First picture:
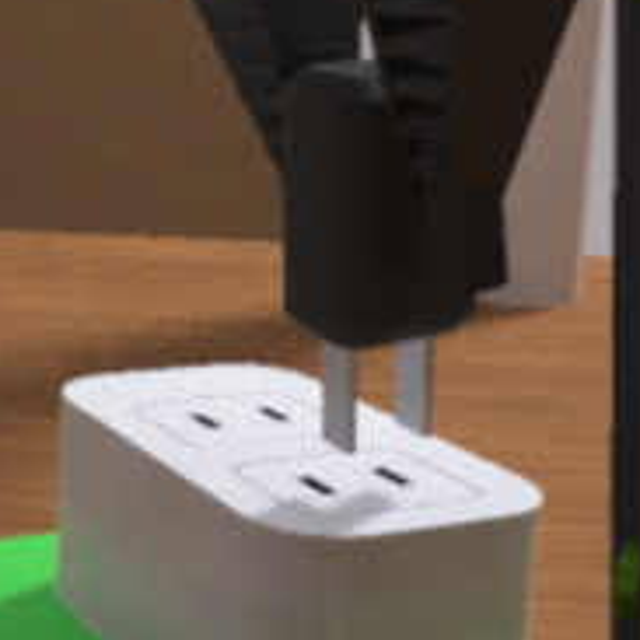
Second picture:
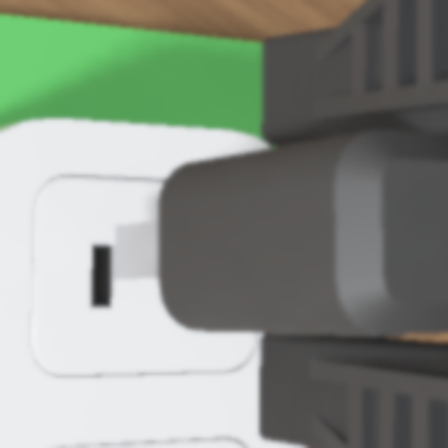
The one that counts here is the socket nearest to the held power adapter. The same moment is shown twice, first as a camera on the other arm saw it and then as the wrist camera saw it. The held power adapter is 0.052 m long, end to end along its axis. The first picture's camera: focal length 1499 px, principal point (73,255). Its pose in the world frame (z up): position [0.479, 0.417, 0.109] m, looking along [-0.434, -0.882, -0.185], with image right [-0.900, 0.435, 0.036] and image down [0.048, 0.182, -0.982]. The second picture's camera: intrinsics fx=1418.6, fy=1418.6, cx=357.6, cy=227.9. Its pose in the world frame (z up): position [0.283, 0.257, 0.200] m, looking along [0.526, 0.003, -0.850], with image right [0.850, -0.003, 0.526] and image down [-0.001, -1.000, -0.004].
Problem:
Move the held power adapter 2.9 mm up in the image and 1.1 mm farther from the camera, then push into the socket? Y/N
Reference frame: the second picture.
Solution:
No. That move goes the wrong way. Swing the held power adapter's back end 3 degrees down in the image and 5 degrees closer to the camera, pivoting on its tip. Shift the held power adapter 2.9 mm down in the image and 1.1 mm farther from the camera. Then push it straight in.
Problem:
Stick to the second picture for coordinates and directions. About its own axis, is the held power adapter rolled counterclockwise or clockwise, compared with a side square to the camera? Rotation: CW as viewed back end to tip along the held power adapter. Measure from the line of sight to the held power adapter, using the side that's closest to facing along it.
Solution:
clockwise
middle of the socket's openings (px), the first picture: (354,480)
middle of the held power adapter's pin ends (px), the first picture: (376,439)
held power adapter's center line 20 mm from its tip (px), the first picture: (379,302)
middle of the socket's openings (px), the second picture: (150,276)
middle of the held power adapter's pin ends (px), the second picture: (167,252)
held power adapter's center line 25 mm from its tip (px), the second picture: (287,244)
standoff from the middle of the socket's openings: 7.0 mm
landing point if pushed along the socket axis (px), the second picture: (143,252)
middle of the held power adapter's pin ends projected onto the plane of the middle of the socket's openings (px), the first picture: (372,486)
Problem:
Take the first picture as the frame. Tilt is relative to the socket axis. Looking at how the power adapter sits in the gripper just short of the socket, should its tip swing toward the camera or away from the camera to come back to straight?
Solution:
Its tip should swing 5° toward the camera.
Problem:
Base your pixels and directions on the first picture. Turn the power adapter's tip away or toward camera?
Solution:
toward
